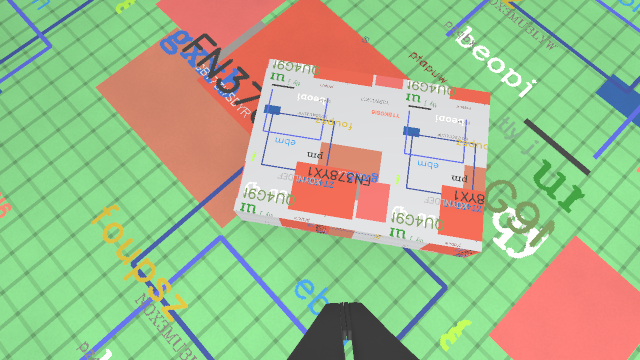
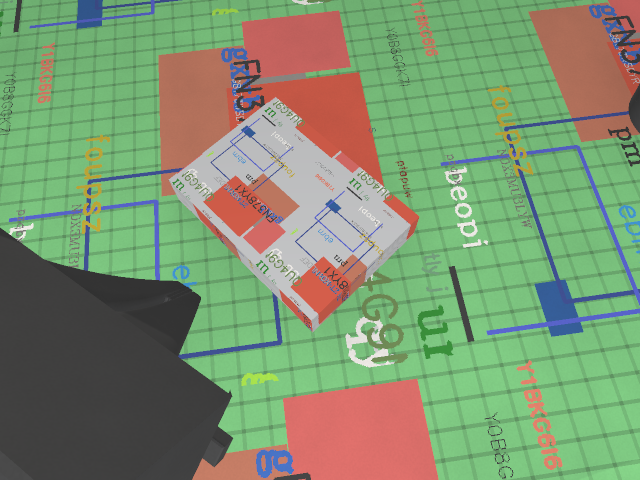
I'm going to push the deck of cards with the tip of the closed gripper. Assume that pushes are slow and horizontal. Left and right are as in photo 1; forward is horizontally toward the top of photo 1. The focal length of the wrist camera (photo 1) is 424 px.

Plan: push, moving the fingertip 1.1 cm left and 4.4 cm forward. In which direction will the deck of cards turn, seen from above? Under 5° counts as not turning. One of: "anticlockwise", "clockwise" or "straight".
clockwise

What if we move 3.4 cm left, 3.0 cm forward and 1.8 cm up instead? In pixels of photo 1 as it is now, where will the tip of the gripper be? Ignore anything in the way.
(247, 213)

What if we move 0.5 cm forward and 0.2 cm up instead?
(343, 292)

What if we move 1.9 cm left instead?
(290, 306)

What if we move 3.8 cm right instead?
(447, 306)
